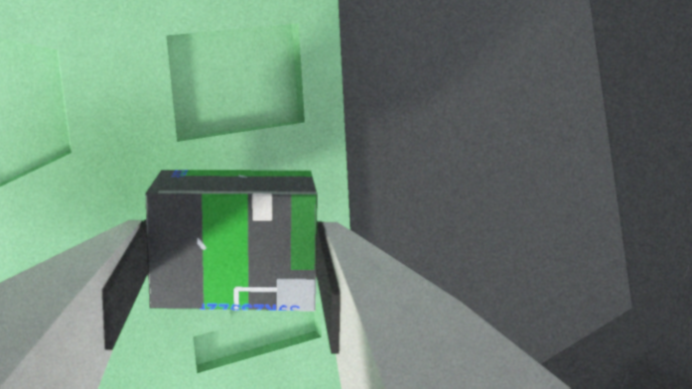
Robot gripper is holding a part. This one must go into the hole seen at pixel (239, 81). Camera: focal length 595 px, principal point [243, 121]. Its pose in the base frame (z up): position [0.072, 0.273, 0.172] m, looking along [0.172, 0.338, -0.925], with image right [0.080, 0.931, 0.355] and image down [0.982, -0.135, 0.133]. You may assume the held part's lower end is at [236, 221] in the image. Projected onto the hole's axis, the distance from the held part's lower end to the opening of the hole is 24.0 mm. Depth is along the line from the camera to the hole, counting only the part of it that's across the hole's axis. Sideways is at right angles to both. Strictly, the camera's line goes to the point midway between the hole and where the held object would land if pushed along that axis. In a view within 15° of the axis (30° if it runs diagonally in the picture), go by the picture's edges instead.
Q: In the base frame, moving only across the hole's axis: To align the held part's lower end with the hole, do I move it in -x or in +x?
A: -x
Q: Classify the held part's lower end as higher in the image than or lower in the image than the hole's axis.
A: Lower
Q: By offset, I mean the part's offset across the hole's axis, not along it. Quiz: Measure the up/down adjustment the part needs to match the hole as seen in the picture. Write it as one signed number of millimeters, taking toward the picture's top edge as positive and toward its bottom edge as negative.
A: +35.1 mm
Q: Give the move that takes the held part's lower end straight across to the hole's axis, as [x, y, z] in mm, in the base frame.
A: [-33.7, 12.8, 0.0]
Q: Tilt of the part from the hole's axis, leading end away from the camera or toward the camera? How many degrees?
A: Away, 20 degrees
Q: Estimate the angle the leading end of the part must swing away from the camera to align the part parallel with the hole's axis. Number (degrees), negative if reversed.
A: -20
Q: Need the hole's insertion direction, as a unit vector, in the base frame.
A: [0.00, 0.00, -1.00]
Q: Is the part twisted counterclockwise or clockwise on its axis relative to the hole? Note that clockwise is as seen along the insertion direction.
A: Clockwise
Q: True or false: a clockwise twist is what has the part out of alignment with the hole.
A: True
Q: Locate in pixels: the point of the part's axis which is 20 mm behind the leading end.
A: [231, 250]
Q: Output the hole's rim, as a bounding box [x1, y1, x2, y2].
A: [166, 23, 304, 142]
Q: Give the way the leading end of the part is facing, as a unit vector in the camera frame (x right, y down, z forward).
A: [0.04, -0.18, 0.98]
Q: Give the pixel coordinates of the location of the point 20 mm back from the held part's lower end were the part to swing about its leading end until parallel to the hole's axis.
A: [266, 246]
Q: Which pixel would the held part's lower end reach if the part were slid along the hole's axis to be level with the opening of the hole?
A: [208, 197]
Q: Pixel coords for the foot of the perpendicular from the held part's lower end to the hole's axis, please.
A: [271, 87]
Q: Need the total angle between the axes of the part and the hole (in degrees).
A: 23 degrees
